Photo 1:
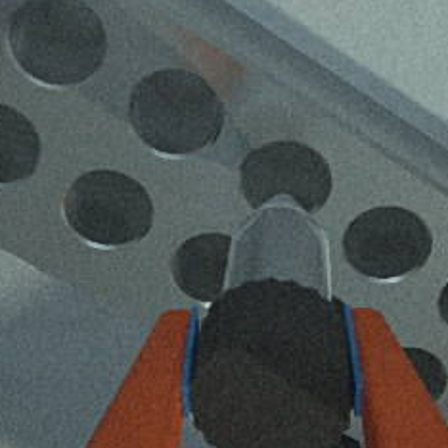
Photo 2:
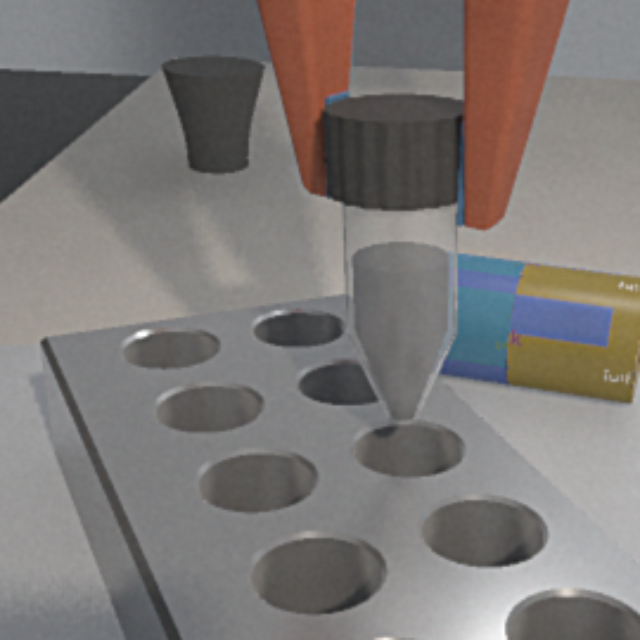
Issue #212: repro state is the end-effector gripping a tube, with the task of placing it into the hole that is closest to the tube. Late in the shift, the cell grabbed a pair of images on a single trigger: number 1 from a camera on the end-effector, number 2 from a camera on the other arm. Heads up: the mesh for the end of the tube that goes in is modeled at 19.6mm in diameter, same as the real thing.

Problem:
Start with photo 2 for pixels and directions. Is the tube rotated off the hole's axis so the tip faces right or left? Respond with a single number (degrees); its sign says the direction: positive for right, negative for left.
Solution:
2
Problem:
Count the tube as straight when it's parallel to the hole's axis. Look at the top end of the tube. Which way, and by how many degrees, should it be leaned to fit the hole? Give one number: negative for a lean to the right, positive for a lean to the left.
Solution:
-2°
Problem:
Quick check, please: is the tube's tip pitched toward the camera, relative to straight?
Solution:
Yes
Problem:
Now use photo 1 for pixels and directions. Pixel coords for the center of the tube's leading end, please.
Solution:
[282, 203]
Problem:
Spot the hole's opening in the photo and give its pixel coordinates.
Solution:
[284, 182]
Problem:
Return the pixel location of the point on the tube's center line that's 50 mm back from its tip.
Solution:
[271, 371]
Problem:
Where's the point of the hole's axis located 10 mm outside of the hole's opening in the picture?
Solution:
[285, 206]
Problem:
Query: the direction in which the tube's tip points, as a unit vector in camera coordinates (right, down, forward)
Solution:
[0.06, -0.35, 0.93]
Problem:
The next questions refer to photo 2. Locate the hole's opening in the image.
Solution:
[407, 446]
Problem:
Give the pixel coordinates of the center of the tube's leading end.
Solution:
[402, 419]
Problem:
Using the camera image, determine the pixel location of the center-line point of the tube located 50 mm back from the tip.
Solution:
[399, 148]
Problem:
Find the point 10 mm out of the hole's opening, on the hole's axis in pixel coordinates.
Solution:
[409, 399]
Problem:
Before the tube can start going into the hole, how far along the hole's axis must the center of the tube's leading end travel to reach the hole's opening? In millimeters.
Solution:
6.3 mm
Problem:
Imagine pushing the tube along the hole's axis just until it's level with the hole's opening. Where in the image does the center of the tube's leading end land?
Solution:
[401, 449]
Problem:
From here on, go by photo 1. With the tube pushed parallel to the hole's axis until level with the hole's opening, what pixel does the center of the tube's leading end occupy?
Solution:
[281, 188]
